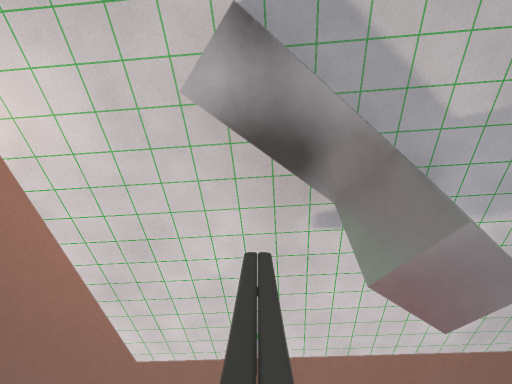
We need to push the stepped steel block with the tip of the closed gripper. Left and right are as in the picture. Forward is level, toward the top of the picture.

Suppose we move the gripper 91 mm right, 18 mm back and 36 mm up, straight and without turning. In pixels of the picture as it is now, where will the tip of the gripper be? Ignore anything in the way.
(478, 356)

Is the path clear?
Yes.

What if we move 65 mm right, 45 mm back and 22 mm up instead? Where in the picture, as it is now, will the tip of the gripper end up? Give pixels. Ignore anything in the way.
(384, 353)

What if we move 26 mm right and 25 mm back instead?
(306, 290)

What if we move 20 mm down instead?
(258, 230)
